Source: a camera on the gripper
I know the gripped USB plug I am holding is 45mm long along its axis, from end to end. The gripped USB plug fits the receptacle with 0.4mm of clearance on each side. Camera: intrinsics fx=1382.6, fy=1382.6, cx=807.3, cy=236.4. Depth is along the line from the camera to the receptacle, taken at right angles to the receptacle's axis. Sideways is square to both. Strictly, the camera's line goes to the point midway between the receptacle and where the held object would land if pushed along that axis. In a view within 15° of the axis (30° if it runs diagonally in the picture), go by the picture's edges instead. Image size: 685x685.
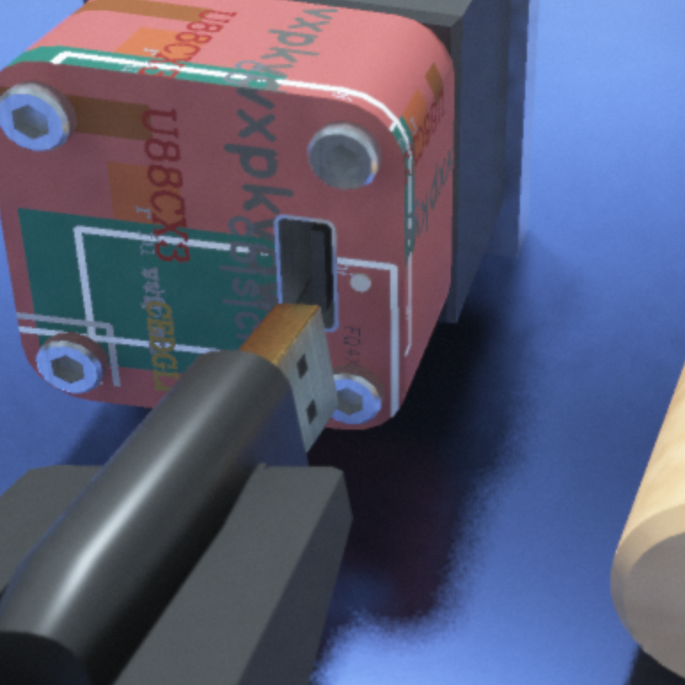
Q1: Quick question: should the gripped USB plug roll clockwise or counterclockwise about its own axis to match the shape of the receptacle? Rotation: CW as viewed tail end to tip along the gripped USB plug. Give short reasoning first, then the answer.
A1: Across its tip, its midline runs from [287, 352] to [331, 355]
Matched to the receptacle, that would run from [286, 350] to [331, 358]
So it's rolled about 8° counterclockwise
So: clockwise

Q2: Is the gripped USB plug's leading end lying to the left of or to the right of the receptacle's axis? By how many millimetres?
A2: 4.0 mm right

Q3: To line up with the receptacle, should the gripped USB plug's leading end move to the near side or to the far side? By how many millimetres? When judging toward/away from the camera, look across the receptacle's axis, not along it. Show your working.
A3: Tip at [309, 354], receptacle at [307, 274]
Gap along the axis ≈ 7.1 mm
Pushed straight in, it lands at [330, 314]
Its miss has a component of 25.6 px to the far side
Scale that way ≈ 7.91 px/mm
Offset = 25.6 / 7.91 = 3.2 mm
So: 3.2 mm to the near side

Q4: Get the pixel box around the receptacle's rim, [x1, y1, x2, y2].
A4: [277, 217, 335, 329]

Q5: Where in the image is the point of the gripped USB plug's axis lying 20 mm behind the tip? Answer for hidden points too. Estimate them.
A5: [212, 484]

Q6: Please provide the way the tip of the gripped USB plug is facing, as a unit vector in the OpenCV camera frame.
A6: [0.10, -0.49, 0.87]

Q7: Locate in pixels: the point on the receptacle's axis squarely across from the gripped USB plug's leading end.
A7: [284, 313]
